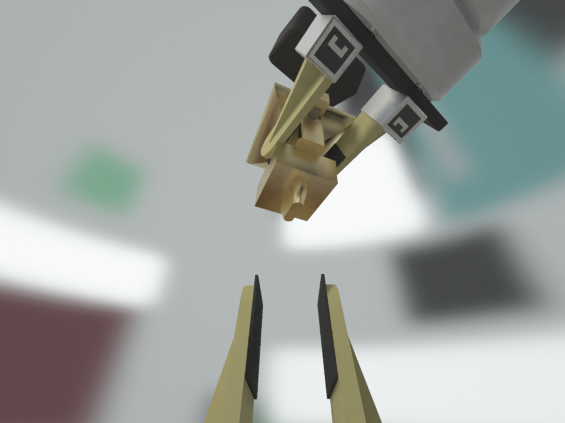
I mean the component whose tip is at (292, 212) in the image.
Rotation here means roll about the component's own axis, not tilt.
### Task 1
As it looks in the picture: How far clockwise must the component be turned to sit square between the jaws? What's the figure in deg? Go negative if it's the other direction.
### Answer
+16
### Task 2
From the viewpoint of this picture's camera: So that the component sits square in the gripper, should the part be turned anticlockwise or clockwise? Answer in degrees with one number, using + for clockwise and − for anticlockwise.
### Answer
+16
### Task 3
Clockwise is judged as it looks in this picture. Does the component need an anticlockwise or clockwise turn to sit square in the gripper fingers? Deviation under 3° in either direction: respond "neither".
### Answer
clockwise
